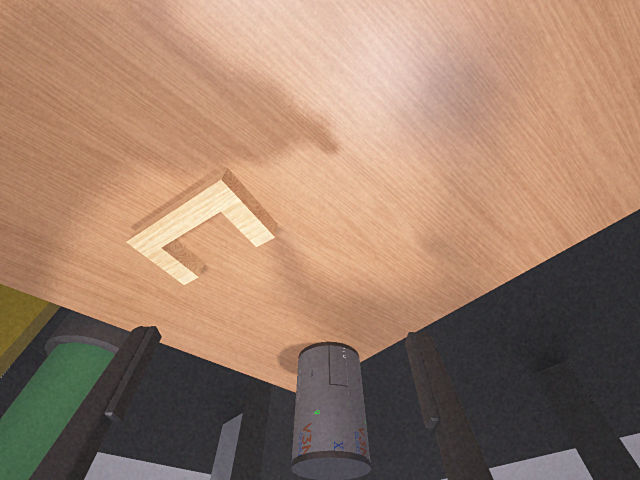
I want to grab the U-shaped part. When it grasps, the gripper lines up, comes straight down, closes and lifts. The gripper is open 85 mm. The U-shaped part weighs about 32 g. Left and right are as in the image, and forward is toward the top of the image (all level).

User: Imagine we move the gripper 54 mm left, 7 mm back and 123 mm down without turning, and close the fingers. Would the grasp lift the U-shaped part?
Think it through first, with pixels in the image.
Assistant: Open fingertips: [161, 179] and [286, 183]
Their height above the table: 6 mm
Way in: clear.
The fingers overlap it by 11 mm from their tips.
They only catch its edge, so the first finger pushes it aside.
Answer: No.

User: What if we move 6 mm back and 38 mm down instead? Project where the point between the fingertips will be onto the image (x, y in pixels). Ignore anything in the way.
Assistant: [293, 268]

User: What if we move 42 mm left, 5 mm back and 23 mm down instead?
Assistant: [188, 292]
